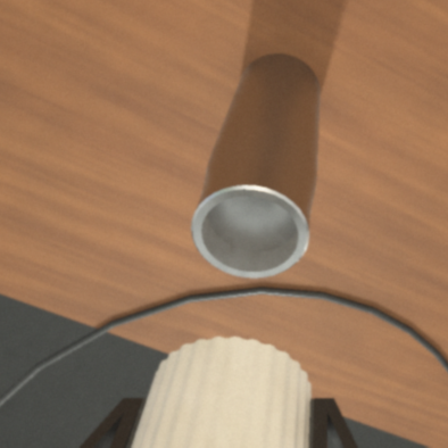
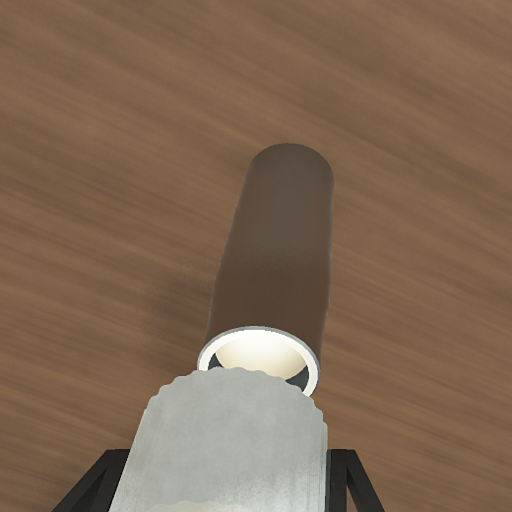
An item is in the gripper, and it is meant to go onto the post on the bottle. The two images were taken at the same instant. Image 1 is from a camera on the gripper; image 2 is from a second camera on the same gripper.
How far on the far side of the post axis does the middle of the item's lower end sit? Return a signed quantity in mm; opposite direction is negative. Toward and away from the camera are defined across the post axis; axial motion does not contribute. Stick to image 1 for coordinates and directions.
+20.3
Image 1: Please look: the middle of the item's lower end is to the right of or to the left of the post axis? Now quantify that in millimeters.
right, 3.3 mm
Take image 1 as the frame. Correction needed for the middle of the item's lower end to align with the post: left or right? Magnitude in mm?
left, 3.3 mm
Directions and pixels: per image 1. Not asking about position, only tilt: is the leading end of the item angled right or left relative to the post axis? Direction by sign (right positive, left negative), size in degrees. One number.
0
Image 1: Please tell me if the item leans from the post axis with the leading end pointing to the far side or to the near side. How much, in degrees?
0 degrees
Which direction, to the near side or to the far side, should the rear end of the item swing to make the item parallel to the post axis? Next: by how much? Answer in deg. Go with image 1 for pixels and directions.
0 degrees
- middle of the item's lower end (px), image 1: [233, 390]
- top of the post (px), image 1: [250, 235]
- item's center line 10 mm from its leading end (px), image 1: [226, 431]
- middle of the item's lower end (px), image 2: [235, 432]
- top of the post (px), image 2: [258, 374]
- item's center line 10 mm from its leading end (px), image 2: [226, 480]
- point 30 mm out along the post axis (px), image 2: [240, 482]
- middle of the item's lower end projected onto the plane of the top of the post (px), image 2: [257, 316]
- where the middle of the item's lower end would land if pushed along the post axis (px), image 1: [251, 288]
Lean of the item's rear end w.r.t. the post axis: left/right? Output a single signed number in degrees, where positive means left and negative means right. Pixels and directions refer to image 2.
0
